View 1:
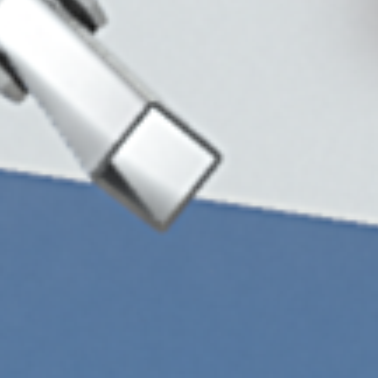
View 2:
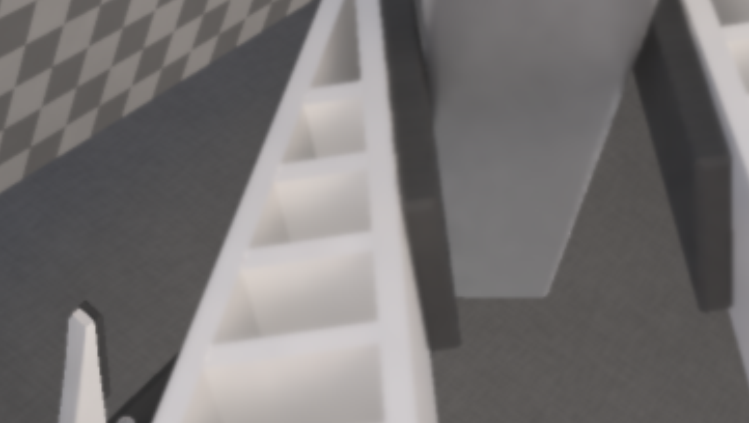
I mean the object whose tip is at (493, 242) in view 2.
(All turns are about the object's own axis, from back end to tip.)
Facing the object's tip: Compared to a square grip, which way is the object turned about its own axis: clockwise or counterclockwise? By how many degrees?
9 degrees counterclockwise
